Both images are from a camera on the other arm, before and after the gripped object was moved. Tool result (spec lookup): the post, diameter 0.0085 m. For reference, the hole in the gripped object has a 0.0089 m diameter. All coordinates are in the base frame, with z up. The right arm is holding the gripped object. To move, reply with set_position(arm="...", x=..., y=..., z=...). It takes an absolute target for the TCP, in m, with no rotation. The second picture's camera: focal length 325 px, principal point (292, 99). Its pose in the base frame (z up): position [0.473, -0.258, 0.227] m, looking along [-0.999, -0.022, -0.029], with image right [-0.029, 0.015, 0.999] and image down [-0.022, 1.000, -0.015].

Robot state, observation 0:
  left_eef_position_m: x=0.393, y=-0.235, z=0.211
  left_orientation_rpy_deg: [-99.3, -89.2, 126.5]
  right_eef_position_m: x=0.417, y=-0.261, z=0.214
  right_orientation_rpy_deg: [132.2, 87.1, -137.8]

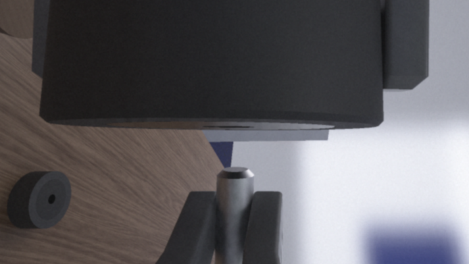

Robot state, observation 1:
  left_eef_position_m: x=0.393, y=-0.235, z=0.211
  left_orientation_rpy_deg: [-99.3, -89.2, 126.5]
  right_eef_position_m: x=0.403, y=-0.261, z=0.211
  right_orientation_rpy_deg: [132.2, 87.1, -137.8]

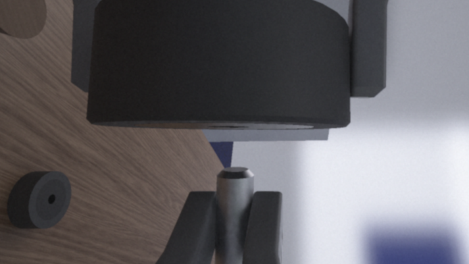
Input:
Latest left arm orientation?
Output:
[-99.3, -89.2, 126.5]
